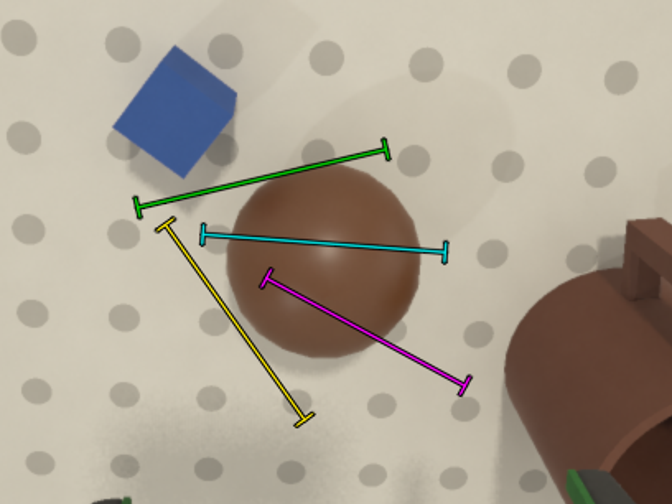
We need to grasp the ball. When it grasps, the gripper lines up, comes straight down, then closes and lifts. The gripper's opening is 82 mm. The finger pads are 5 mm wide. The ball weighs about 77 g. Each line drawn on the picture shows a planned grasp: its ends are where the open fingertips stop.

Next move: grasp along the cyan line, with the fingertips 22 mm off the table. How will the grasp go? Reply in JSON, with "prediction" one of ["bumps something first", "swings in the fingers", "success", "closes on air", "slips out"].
{"prediction": "success"}
